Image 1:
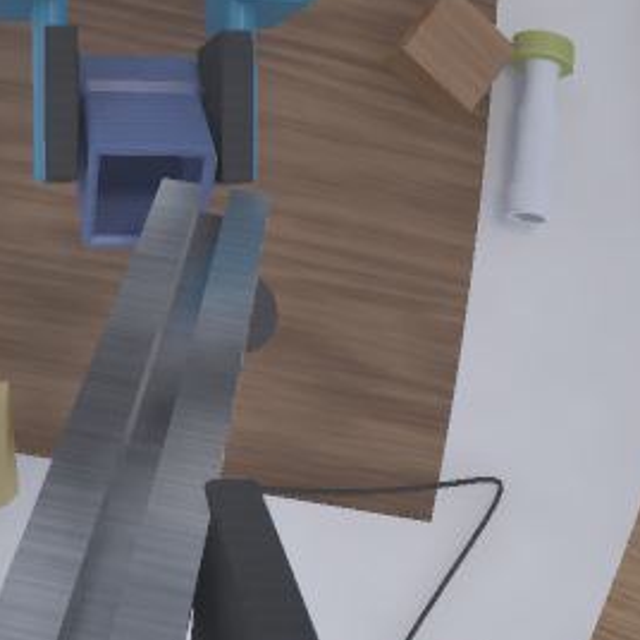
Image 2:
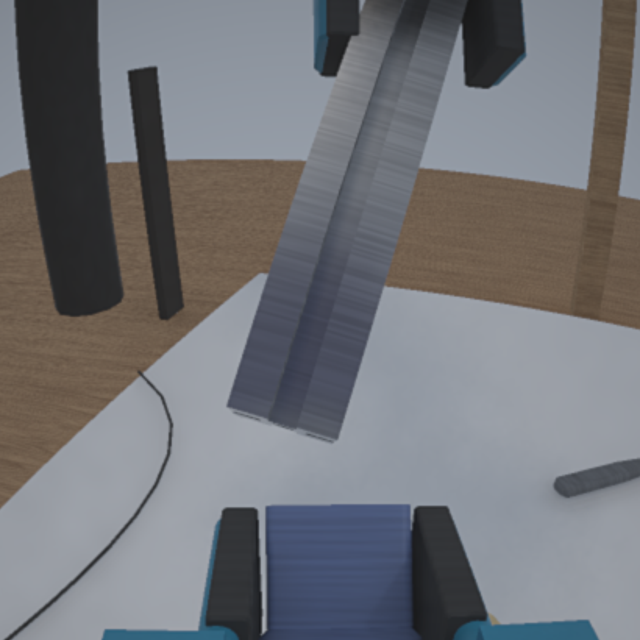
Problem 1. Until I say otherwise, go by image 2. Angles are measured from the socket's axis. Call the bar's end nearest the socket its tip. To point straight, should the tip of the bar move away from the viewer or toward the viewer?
toward

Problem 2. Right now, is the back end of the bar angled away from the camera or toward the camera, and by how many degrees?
Toward the camera, 10 degrees

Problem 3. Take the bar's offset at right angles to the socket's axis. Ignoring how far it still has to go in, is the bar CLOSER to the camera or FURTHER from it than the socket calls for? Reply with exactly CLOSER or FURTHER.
CLOSER

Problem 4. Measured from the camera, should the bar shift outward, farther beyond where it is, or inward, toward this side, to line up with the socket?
Outward

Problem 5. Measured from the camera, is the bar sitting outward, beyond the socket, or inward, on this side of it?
Inward

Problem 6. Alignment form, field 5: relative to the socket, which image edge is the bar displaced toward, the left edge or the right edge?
Left edge

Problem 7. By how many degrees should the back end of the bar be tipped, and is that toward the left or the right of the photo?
18°, toward the left.
